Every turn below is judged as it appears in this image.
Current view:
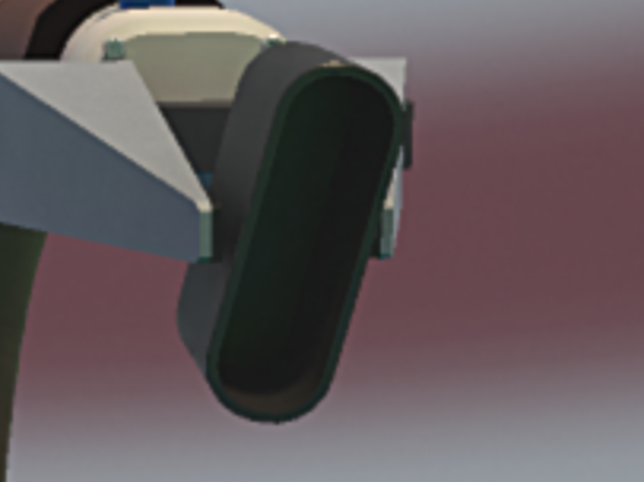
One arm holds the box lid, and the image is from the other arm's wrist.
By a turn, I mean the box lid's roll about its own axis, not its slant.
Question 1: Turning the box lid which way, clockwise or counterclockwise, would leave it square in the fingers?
Counterclockwise
